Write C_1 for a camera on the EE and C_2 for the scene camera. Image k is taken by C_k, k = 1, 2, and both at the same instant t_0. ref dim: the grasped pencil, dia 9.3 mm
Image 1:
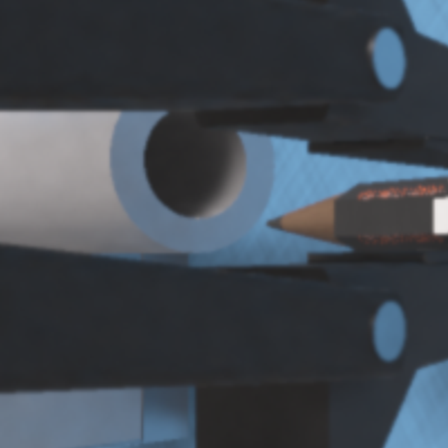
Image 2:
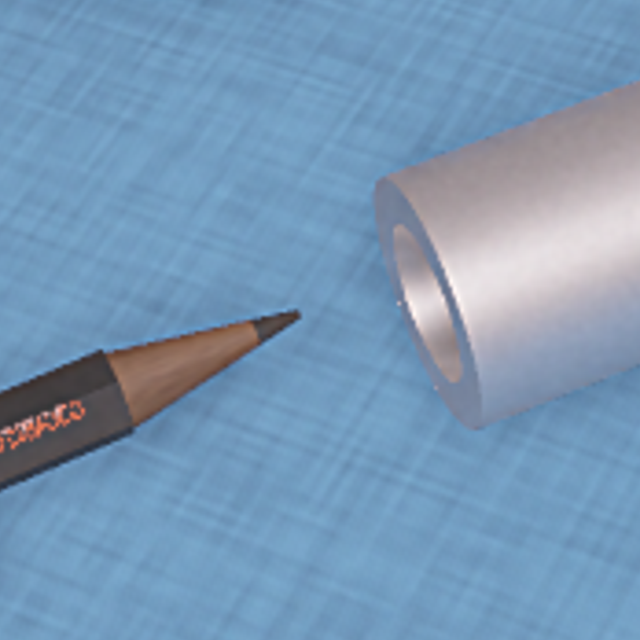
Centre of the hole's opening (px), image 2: (426, 303)
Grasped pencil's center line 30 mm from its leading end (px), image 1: (412, 216)

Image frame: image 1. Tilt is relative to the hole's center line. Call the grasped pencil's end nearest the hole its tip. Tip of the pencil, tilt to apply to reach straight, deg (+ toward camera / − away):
-2°

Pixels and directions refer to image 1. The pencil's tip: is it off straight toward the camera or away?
Toward, by 2°.
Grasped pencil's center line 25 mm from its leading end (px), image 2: (65, 413)

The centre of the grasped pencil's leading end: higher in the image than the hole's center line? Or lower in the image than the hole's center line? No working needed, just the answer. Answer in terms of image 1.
Lower

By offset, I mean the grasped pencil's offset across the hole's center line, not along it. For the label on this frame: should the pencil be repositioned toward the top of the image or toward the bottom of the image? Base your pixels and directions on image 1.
Top

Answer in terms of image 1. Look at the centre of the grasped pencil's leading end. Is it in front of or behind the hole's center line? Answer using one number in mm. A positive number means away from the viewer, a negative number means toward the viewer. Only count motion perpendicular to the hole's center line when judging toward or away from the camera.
4
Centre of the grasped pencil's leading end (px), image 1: (268, 223)

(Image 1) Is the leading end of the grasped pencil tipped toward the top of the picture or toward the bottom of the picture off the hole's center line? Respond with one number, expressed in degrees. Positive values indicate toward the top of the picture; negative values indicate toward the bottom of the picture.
-1
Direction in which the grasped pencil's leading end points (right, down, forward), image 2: [0.90, -0.34, 0.26]
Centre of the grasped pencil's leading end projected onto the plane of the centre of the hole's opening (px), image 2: (395, 277)
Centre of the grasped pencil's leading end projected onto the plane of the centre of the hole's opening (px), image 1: (228, 225)
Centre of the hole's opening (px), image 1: (196, 162)
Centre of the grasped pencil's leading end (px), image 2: (299, 313)

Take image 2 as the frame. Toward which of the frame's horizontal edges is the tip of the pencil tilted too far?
Toward the top edge

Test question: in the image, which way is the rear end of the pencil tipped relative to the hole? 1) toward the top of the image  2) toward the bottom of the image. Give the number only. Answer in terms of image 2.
2

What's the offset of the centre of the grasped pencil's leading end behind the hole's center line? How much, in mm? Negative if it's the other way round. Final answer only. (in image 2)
10
